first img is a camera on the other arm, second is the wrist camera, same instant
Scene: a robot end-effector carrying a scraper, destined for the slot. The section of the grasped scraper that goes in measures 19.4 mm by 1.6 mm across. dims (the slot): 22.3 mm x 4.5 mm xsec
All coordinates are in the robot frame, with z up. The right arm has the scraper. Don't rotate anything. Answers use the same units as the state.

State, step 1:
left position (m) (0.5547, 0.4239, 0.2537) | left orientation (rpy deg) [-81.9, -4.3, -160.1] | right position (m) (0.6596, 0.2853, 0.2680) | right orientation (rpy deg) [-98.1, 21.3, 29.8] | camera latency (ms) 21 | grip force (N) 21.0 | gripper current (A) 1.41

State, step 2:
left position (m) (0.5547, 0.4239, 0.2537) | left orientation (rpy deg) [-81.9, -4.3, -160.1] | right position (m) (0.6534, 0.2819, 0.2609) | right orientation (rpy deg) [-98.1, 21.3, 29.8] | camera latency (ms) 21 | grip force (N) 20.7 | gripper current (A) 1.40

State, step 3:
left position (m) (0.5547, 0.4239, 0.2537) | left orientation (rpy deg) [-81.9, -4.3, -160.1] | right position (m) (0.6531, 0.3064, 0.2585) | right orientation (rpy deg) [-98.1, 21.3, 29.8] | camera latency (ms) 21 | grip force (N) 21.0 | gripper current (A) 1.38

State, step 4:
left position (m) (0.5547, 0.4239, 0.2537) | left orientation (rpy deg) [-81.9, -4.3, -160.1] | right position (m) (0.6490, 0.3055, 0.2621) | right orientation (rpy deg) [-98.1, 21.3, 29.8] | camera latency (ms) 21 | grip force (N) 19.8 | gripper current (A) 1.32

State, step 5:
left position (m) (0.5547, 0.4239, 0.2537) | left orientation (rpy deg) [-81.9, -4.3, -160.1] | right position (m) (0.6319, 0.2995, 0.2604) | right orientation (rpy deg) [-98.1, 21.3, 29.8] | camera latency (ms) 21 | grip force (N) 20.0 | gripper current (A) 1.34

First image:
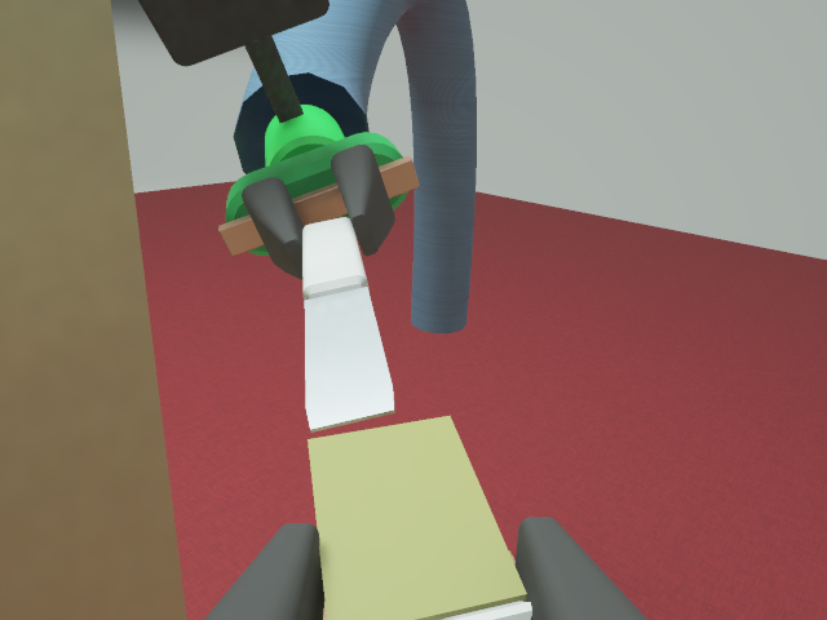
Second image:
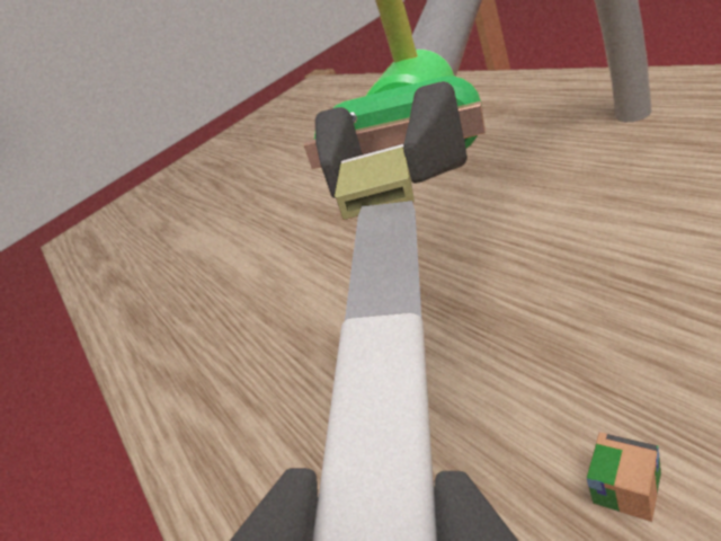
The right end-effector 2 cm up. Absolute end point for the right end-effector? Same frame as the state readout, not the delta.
(0.6319, 0.2995, 0.2804)
